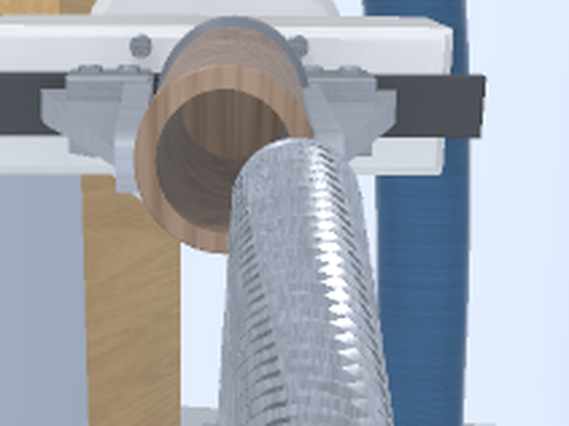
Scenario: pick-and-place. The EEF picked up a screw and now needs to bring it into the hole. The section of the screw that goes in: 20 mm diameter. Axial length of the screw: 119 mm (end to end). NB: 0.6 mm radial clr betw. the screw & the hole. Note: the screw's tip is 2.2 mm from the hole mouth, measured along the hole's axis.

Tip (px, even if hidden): [295, 199]
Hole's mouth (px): [224, 162]
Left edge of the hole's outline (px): [155, 162]
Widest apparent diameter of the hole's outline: 144 px
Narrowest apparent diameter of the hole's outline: 138 px
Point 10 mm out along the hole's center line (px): [223, 173]
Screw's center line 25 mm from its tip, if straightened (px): [300, 233]
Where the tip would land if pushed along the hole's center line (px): [295, 196]
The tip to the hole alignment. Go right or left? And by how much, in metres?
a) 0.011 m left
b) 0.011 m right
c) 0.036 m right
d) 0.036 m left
a
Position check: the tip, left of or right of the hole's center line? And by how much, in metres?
0.011 m right
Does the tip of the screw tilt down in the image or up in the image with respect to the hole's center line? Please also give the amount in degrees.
11 degrees up
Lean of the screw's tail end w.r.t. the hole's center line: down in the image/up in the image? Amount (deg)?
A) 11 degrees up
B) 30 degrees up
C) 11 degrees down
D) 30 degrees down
C
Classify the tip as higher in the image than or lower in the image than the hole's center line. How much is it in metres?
0.005 m lower
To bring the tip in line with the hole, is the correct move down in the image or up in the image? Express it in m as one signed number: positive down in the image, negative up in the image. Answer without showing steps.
-0.005
